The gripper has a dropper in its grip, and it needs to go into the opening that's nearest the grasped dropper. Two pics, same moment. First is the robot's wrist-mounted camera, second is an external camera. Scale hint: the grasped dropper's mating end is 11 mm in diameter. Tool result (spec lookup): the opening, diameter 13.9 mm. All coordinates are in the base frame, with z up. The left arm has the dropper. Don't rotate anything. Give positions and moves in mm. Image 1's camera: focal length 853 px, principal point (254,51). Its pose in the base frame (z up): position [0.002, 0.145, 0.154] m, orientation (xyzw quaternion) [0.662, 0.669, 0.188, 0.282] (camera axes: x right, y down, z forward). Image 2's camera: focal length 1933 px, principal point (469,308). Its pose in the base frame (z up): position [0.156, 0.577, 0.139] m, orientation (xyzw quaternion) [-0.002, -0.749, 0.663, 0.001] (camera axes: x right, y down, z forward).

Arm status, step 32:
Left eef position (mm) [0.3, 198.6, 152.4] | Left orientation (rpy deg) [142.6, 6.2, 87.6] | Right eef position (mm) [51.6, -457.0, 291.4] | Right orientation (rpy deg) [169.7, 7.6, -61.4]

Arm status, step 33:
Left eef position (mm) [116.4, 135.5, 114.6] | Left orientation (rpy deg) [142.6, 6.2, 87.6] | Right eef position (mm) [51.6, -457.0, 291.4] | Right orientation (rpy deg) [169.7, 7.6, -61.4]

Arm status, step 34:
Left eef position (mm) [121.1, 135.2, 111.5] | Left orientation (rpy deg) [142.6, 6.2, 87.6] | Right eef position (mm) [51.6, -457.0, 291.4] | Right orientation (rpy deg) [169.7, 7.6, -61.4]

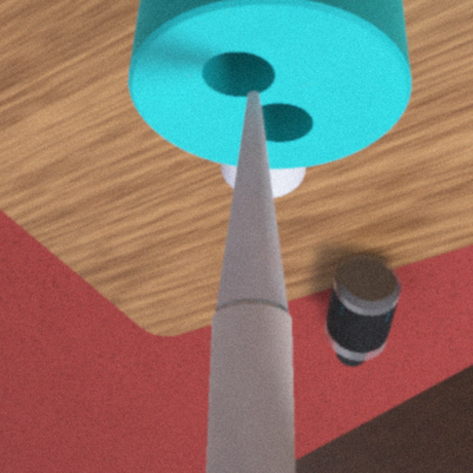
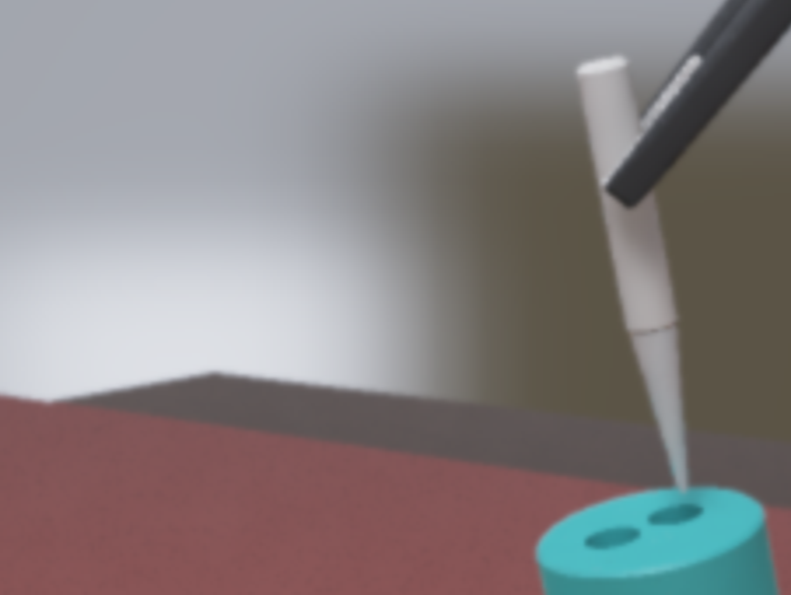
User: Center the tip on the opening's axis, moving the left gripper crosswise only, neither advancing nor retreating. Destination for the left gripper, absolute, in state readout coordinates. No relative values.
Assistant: [124.0, 132.0, 111.2]

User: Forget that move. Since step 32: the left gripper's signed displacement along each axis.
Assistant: [120.8, -63.4, -40.9]
